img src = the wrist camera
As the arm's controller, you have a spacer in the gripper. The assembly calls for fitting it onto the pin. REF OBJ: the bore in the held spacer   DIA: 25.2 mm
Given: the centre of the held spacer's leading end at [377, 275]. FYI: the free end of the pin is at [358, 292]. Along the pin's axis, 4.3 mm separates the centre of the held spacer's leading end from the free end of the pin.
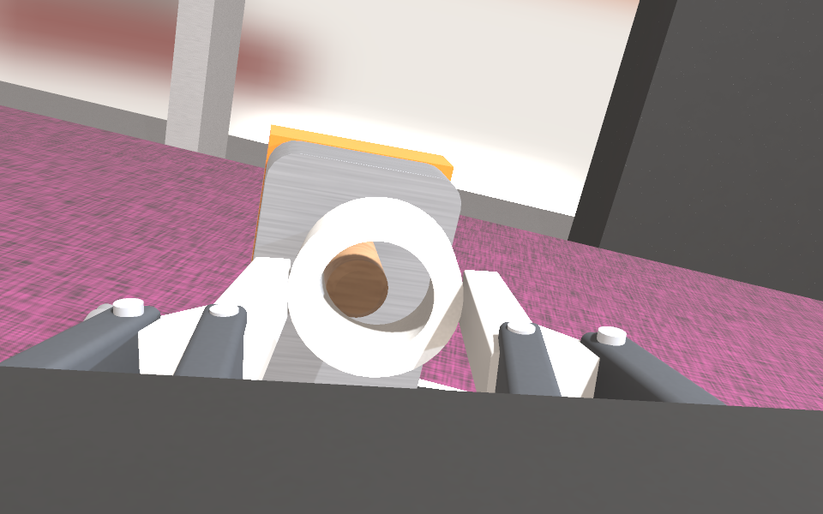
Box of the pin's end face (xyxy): [334, 270, 381, 313]
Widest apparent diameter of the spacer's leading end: 160 px
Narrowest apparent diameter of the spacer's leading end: 151 px
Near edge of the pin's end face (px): [351, 271]
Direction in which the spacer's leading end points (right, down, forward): [-0.03, -0.29, 0.96]
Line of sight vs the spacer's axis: 18 degrees
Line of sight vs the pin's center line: 24 degrees
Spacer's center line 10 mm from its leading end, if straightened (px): [382, 291]
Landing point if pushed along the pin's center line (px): [374, 268]
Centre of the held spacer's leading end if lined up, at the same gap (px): [359, 299]

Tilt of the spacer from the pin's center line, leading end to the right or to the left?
Right

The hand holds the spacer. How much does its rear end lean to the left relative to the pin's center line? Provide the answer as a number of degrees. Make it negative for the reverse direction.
7

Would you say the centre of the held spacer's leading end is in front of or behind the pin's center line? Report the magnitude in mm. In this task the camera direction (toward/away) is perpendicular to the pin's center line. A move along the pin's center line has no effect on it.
In front, 4.9 mm

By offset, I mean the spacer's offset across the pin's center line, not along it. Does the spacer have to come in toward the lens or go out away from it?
out

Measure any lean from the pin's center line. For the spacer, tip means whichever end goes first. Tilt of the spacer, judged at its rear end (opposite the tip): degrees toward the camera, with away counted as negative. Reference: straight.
6°

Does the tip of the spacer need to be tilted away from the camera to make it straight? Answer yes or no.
no

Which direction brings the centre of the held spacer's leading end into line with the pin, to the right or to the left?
Left

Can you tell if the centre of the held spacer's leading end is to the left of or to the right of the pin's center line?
Right
